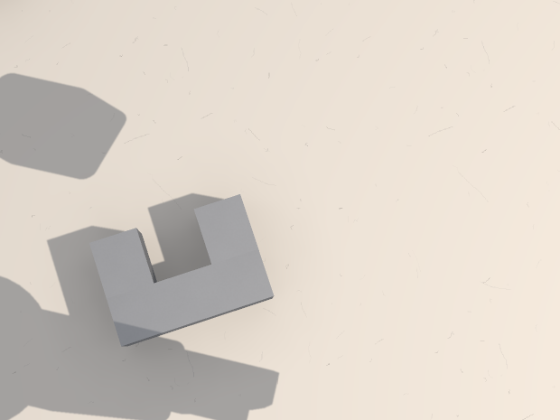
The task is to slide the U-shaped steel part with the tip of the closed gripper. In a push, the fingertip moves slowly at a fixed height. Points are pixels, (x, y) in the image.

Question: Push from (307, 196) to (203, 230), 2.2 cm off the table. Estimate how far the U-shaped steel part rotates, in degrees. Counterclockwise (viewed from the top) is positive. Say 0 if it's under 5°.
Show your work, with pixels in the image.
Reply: In the image, it goes mostly left.
The center of mass is at (184, 277).
The push's line passes above the center of mass.
Pushing left, above the center of mass, turns it counterclockwise.
Answer: 22
